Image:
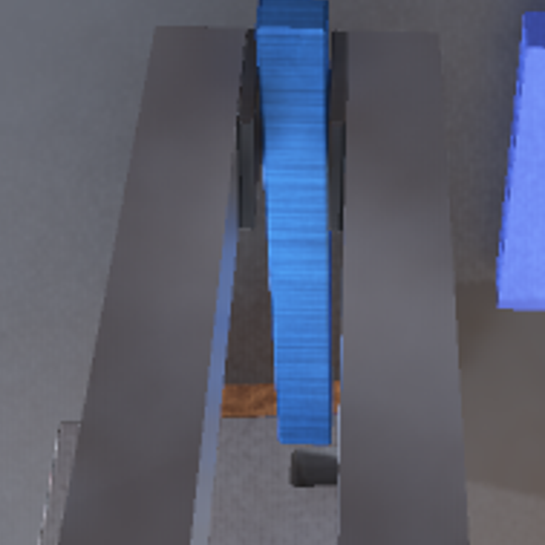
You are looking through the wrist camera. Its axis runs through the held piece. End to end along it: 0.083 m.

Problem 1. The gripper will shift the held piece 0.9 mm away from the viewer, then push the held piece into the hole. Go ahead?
No. Tilt the held piece's tail end 7 degrees to the left and 4 degrees away from the viewer, pivoting on its tip. Then make that move, and slide it straight in.
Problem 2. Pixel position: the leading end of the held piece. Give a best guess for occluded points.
[306, 429]
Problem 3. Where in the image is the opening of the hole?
[318, 467]
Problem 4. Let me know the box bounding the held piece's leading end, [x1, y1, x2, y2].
[282, 414, 329, 443]
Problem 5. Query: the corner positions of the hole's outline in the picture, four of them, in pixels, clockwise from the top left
[291, 448], [347, 446], [346, 485], [289, 487]
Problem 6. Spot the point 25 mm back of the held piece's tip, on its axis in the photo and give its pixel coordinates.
[302, 329]
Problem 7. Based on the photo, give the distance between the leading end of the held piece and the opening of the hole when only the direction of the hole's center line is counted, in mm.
11.6
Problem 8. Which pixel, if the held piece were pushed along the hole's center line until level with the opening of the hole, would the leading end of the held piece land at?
[317, 473]
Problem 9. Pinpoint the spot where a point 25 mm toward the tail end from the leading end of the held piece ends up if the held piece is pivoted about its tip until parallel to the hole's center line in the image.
[277, 323]
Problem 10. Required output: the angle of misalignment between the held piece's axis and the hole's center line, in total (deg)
8
